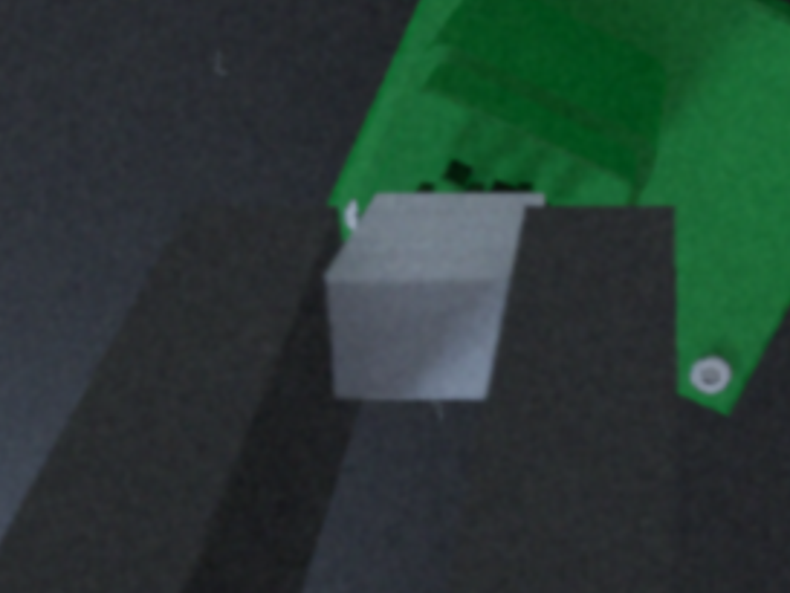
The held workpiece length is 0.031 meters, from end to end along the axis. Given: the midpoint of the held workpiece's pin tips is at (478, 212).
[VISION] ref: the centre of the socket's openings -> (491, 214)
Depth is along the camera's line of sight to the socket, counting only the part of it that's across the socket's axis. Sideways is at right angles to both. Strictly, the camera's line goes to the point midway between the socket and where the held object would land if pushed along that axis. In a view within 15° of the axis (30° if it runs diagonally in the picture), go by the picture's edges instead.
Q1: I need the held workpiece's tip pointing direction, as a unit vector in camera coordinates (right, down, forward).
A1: [0.00, -0.30, 0.95]
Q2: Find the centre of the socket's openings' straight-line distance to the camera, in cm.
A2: 17.0 cm
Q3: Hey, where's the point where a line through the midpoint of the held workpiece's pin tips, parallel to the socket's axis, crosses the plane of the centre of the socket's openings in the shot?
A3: (482, 203)
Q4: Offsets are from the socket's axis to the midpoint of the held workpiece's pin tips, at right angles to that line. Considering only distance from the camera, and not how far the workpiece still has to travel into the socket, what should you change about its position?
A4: Move it farther from the camera
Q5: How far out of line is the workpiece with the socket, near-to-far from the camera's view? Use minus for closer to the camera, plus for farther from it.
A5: -0.7 mm
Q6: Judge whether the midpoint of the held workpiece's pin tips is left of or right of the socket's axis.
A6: left
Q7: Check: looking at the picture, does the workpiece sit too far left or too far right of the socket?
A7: Too far left
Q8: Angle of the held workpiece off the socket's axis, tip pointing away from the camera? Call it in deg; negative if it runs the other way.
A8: 0
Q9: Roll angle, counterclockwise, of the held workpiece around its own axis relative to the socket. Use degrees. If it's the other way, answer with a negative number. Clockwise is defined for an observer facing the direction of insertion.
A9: +27
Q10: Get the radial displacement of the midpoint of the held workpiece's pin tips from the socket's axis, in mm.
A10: 1.5 mm
